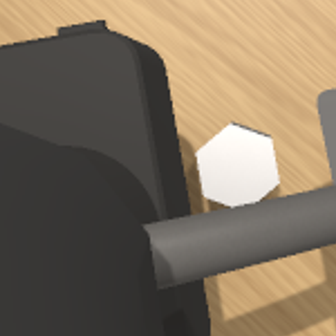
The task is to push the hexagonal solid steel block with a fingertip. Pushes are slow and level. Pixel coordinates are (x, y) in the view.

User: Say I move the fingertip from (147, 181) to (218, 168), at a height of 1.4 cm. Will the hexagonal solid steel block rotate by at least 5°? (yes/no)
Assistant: no

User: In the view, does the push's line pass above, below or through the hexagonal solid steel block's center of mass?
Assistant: Through it

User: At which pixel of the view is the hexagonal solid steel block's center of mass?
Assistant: (238, 164)

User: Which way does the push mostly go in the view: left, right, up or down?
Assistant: right
